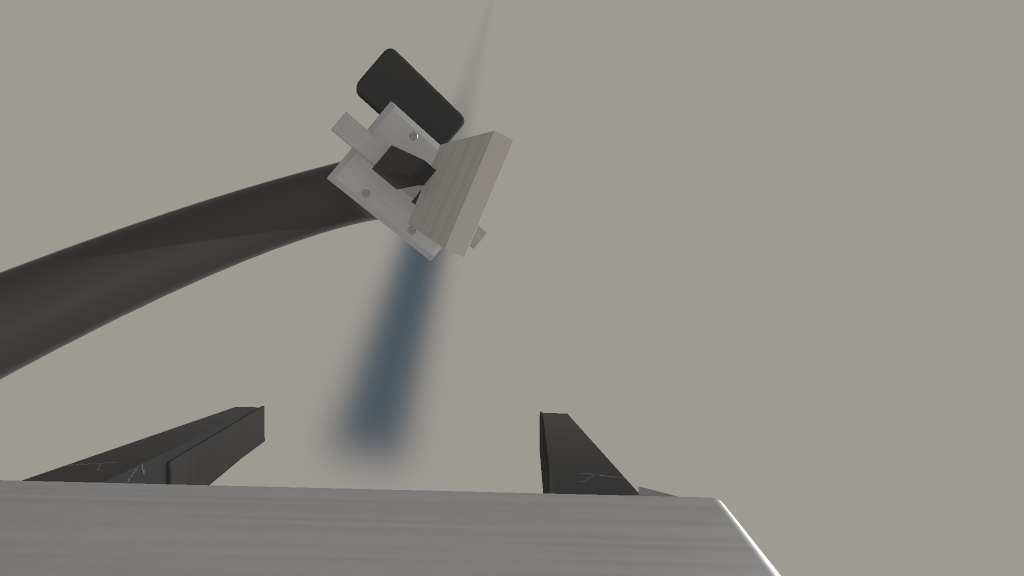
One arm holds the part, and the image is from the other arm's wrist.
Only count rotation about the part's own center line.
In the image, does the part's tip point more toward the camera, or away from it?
toward
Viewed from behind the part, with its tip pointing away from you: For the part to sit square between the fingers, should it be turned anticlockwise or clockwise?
anticlockwise
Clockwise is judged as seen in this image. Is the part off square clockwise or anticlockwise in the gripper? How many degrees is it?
16.7° anticlockwise
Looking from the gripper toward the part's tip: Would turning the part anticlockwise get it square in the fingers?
yes
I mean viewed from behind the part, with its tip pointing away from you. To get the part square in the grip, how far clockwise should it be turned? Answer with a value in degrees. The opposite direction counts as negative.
-16.7
